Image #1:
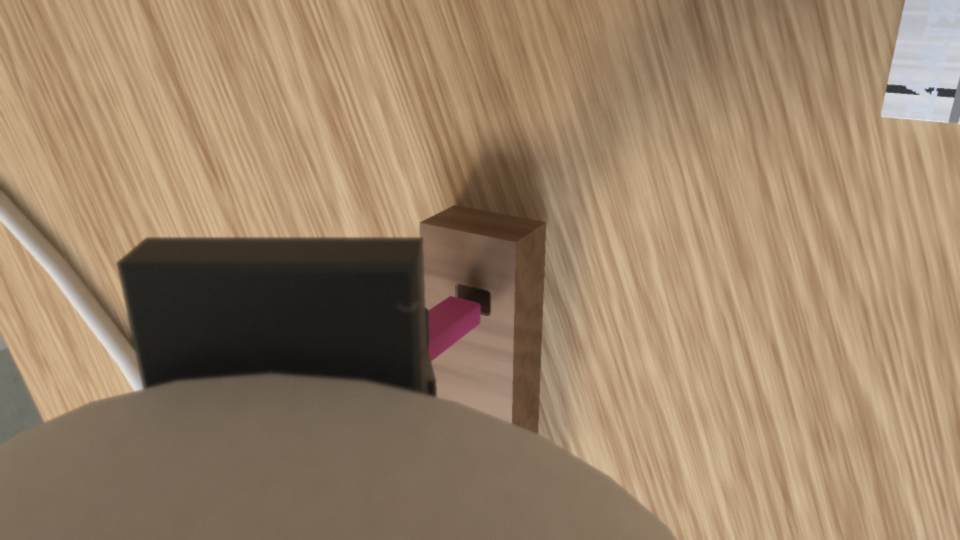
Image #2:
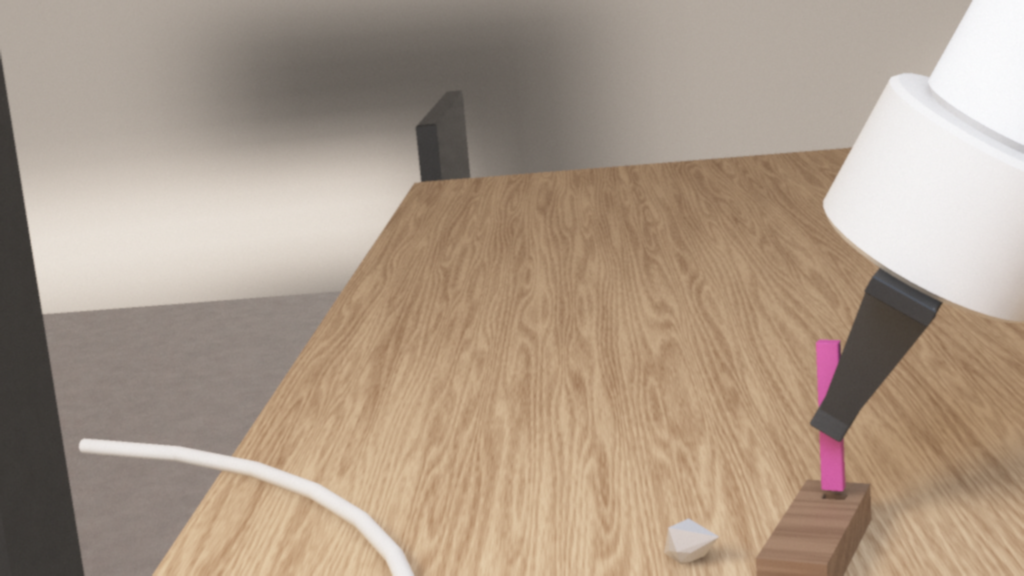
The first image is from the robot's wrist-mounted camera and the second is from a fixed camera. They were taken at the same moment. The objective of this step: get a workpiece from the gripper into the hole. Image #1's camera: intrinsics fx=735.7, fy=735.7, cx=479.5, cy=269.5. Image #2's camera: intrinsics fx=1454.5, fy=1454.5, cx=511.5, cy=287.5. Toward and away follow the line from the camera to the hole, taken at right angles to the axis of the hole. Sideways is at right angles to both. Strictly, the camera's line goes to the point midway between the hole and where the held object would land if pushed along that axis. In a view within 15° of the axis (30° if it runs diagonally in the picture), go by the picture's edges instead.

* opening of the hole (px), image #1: (472, 299)
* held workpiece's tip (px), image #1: (464, 309)
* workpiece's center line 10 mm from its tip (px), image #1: (437, 329)
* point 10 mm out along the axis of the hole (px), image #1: (446, 318)
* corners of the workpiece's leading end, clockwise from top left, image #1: (448, 295), (480, 303), (480, 324), (449, 316)
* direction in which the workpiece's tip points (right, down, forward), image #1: [0.50, -0.33, 0.80]
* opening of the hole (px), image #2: (834, 496)
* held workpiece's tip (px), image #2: (833, 488)
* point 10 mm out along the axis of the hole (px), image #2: (833, 469)
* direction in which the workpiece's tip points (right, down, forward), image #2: [0.08, 0.97, 0.21]
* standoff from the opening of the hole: 3.4 mm
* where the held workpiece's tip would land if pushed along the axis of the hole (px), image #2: (833, 497)
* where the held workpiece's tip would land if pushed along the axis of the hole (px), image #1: (473, 303)
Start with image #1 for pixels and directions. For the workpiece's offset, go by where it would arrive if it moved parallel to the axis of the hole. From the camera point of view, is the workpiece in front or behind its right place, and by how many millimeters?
Behind, 0.6 mm
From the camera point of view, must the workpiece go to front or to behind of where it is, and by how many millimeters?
To front, 0.6 mm
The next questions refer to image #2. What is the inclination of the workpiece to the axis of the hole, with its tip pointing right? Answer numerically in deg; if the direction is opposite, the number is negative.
0
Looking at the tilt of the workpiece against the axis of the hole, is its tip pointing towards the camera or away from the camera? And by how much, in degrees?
0 degrees
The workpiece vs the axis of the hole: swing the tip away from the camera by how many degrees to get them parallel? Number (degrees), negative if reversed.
0
